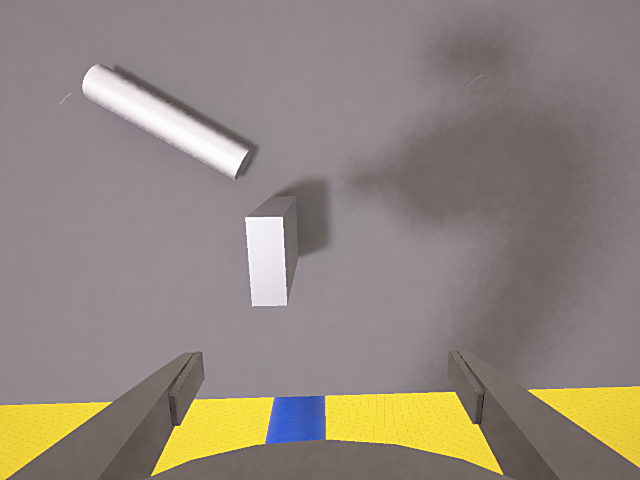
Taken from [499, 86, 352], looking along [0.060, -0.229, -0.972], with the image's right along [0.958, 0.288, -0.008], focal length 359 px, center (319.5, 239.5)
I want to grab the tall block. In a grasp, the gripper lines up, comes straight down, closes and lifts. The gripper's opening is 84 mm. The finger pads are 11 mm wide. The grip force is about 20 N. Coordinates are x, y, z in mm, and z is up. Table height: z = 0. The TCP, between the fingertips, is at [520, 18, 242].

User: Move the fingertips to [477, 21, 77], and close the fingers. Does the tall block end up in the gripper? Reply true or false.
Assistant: true

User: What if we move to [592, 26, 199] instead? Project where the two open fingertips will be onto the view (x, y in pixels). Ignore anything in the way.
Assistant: [387, 338] and [568, 337]

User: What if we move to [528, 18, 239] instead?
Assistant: [228, 366] and [466, 365]

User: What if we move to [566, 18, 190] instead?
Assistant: [328, 328] and [498, 327]

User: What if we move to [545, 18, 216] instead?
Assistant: [282, 345] and [482, 343]

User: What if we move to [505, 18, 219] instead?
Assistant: [185, 322] and [392, 320]

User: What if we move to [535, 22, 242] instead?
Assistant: [248, 366] and [492, 364]
